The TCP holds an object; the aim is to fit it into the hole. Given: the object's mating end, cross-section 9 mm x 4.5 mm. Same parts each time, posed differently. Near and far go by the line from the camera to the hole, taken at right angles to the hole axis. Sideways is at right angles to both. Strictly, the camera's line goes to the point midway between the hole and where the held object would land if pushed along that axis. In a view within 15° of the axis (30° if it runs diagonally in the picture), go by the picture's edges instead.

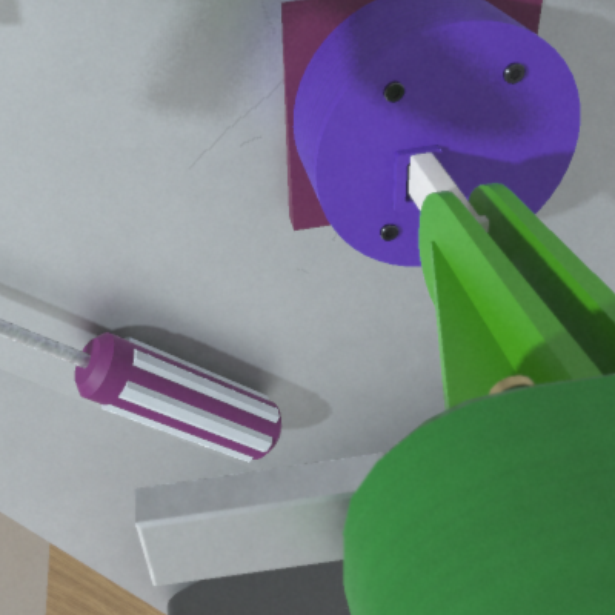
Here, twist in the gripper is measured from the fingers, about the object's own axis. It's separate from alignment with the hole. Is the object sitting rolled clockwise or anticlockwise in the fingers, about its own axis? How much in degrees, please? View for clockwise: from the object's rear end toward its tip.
0°
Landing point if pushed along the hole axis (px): [418, 170]

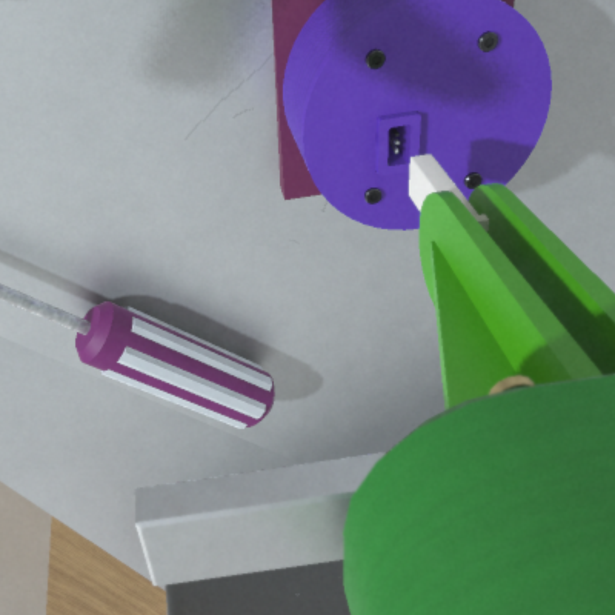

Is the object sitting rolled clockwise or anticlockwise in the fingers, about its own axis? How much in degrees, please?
0°
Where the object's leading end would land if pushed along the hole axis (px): [399, 145]

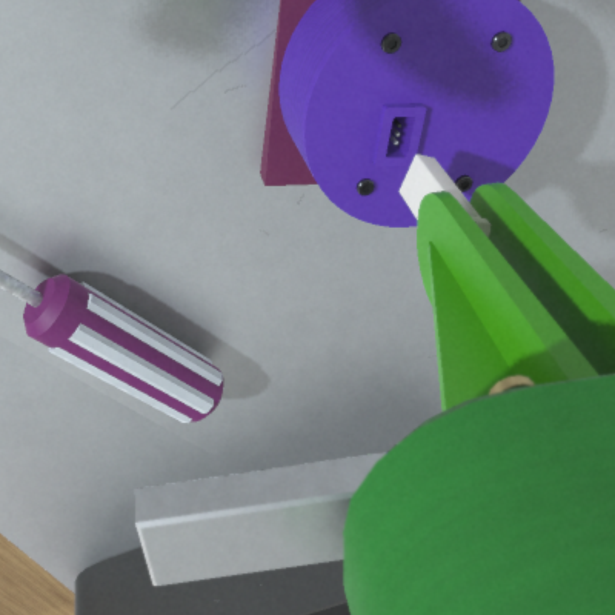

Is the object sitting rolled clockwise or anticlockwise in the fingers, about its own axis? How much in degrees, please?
Clockwise, 22°
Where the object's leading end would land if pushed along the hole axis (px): [397, 151]
